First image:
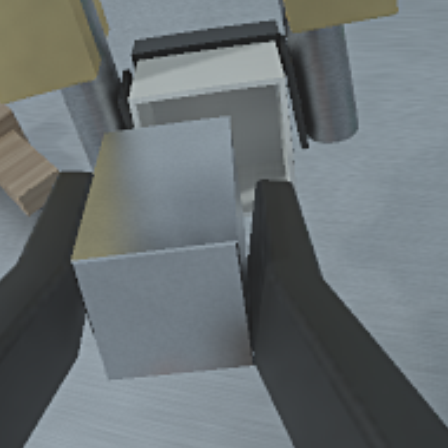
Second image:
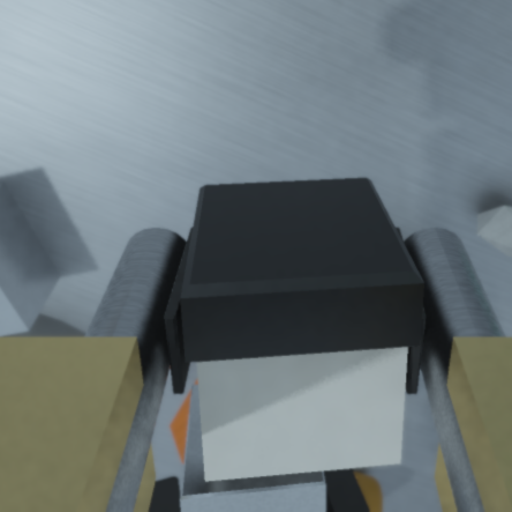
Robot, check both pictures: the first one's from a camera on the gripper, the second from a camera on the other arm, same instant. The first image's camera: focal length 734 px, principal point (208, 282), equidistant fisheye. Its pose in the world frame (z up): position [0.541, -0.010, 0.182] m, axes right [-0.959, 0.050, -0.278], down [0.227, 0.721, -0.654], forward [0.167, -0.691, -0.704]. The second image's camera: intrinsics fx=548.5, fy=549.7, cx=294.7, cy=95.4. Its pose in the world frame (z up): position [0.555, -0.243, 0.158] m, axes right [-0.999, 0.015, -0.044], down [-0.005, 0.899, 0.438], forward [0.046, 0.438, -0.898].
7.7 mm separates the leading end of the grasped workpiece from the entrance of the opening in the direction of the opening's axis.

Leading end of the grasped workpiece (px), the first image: (176, 178)
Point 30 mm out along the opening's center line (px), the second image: (296, 506)
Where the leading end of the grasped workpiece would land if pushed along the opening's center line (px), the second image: (250, 397)
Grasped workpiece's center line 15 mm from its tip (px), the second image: (254, 484)
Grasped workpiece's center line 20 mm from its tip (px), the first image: (173, 228)
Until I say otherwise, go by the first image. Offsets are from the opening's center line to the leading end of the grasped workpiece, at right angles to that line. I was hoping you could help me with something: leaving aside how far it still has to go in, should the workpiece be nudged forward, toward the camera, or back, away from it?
forward
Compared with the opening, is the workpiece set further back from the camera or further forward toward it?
Further back
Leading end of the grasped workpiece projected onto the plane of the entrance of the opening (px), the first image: (177, 161)
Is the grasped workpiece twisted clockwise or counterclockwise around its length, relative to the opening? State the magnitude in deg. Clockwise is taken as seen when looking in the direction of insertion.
0.6° clockwise
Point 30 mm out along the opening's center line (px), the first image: (219, 229)
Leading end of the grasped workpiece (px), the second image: (251, 428)
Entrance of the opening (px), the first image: (217, 156)
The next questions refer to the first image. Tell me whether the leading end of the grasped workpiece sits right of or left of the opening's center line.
Left
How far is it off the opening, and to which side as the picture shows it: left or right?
8.8 mm to the left
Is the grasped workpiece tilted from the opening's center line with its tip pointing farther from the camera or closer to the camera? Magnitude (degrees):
0.0°
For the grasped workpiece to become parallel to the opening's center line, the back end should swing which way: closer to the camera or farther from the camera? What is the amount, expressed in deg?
0.0°
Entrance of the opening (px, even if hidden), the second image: (295, 393)
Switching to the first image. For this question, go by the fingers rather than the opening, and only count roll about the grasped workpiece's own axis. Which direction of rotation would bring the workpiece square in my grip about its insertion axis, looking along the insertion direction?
Clockwise
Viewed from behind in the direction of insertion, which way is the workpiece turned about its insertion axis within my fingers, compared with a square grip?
Anticlockwise
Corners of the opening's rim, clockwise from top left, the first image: (135, 104), (278, 83), (292, 206), (162, 223)
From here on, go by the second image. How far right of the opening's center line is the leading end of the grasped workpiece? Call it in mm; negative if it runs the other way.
-8.9
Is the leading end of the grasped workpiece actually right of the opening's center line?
No
